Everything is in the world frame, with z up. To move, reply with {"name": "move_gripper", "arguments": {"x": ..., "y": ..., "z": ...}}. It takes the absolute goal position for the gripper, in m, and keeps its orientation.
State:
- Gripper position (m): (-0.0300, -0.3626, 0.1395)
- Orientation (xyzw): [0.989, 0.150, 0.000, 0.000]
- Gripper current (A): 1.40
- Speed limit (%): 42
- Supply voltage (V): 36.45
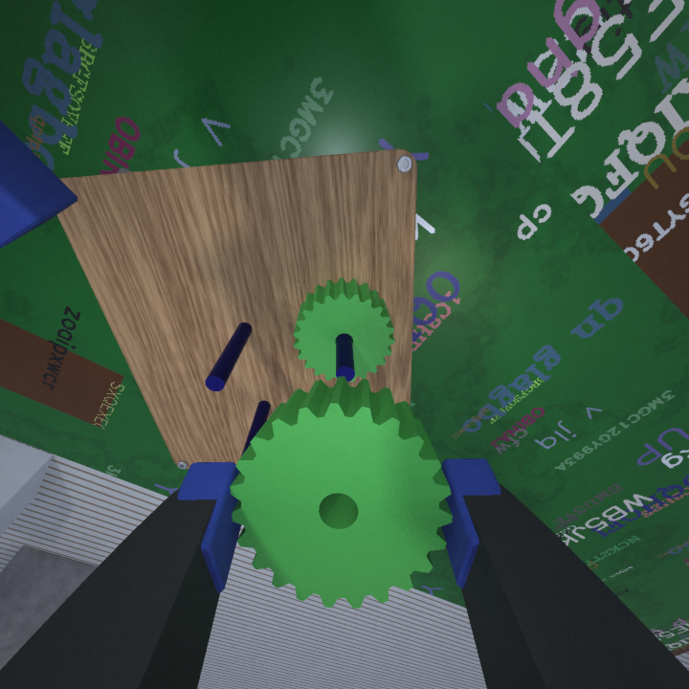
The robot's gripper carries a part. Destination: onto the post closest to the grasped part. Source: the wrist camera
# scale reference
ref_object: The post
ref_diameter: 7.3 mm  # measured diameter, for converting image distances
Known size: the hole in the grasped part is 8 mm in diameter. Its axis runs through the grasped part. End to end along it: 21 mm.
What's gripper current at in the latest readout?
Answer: 1.40 A
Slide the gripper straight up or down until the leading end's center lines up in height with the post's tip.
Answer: {"name": "move_gripper", "arguments": {"x": -0.0300, "y": -0.3626, "z": 0.0978}}
